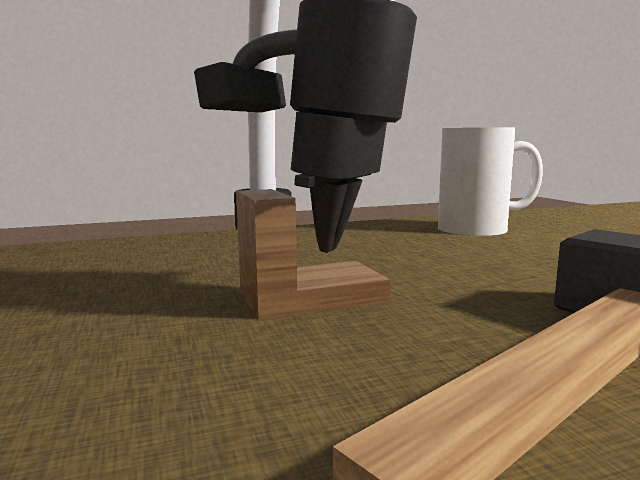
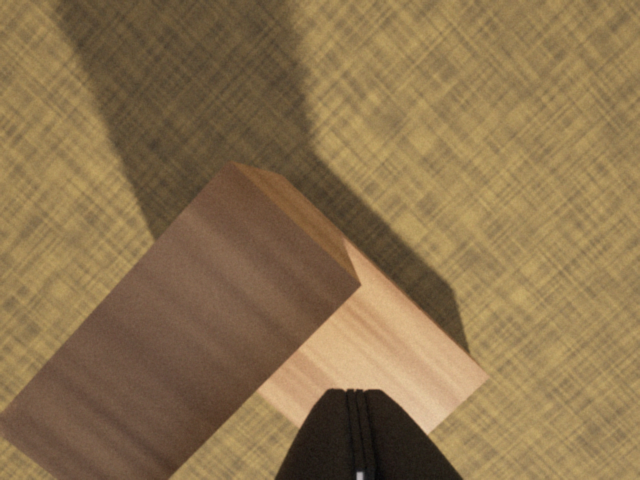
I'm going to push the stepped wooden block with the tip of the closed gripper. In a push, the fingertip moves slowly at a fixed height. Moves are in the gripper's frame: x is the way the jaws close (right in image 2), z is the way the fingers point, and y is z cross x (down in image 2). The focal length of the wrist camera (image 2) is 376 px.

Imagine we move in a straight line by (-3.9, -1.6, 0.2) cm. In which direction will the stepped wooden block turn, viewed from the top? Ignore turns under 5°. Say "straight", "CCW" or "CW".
CW

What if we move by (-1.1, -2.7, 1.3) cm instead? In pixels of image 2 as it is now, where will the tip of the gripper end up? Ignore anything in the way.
(314, 278)

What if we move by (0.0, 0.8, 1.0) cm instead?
(349, 398)

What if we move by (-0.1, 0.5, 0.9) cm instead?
(347, 392)

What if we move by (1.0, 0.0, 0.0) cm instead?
(391, 397)
